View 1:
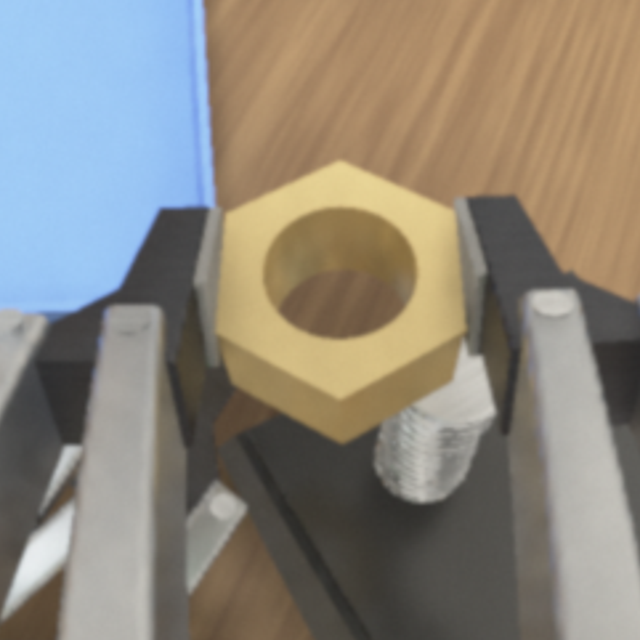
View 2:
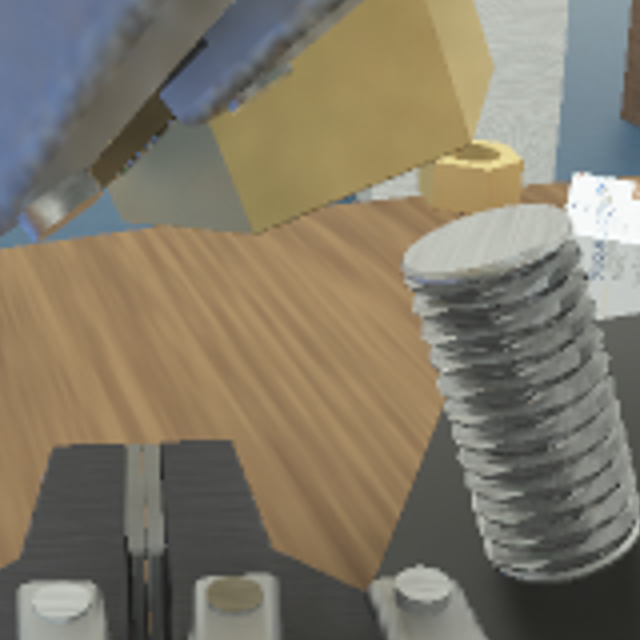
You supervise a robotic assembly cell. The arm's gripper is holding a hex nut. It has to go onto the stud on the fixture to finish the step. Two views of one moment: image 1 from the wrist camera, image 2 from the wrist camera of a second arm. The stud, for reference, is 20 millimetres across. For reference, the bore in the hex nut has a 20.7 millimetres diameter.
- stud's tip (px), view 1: (452, 373)
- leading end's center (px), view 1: (342, 328)
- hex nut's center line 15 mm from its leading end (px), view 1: (340, 277)
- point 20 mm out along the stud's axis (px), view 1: (475, 309)
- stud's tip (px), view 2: (484, 236)
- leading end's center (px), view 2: (313, 143)
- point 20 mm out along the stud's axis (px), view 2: (426, 58)
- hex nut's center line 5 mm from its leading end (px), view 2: (294, 92)
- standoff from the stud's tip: 18.3 mm
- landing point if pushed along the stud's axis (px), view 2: (377, 324)
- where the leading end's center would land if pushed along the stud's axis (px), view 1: (335, 385)
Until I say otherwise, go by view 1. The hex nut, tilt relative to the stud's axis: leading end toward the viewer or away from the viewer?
away
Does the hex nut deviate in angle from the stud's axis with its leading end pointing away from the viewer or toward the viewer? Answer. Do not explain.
away
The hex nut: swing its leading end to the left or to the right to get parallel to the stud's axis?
left
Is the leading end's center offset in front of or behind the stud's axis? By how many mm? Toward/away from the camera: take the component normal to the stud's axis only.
in front, 7.9 mm
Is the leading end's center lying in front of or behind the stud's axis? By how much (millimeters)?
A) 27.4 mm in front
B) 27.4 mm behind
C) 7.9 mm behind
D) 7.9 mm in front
D
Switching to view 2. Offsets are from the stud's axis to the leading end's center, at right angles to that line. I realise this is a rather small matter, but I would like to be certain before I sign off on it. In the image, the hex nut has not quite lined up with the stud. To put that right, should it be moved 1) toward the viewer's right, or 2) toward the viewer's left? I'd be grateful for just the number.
1
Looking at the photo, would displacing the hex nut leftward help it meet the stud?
No
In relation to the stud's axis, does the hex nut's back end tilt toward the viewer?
yes
